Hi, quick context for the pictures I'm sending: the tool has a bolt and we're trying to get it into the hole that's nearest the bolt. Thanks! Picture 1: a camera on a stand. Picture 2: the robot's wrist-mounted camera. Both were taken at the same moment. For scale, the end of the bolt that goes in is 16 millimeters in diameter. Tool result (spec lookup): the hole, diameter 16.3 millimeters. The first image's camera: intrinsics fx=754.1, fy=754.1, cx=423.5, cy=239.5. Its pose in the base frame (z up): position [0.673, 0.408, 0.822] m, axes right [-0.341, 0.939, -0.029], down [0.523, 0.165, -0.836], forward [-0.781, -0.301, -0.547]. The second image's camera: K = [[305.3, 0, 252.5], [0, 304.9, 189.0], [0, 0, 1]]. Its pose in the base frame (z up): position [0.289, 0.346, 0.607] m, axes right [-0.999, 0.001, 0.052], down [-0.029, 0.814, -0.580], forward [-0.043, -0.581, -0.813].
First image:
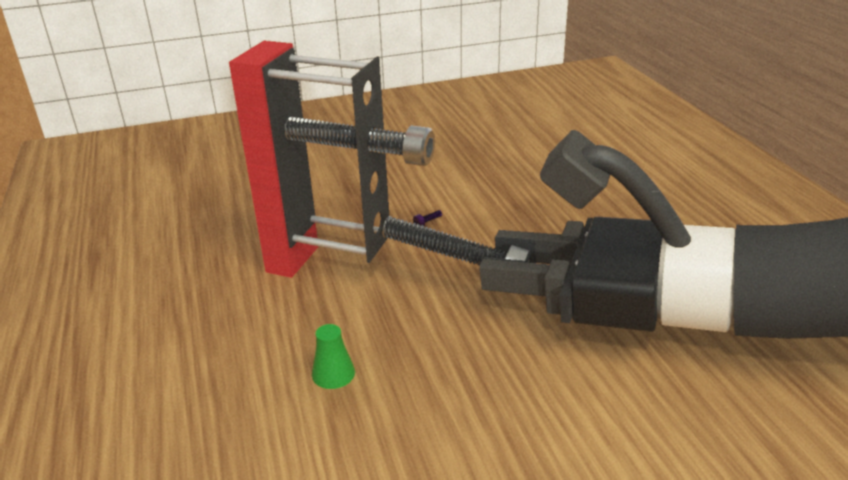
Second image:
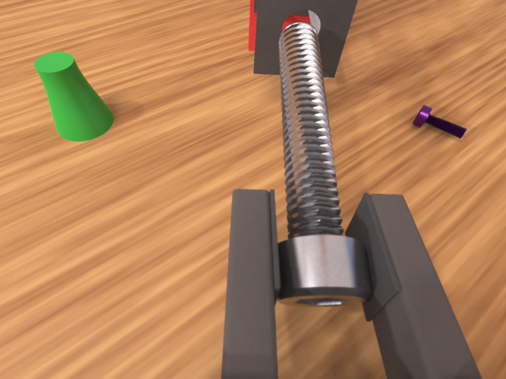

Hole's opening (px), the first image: (378,223)

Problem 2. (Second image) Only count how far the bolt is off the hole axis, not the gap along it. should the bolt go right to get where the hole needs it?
yes

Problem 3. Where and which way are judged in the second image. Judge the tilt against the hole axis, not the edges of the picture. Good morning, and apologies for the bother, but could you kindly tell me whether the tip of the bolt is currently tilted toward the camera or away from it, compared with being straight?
Toward

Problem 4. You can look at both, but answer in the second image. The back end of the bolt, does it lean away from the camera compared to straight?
Yes

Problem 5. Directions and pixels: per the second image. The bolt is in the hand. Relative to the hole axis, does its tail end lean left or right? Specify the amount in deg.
2.5° left
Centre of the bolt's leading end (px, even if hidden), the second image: (297,38)
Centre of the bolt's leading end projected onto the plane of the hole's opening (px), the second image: (296,30)
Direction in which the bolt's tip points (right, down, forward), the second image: [0.01, -0.89, 0.46]
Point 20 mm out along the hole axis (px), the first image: (404,227)
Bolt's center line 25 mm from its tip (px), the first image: (419,236)
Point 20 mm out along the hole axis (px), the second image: (305,56)
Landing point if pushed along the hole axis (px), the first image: (377,224)
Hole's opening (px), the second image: (301,30)
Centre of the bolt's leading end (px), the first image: (386,226)

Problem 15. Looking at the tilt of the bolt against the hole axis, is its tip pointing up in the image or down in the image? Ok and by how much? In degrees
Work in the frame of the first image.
6.5° up

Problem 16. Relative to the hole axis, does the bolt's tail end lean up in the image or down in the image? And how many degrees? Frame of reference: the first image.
6.5° down
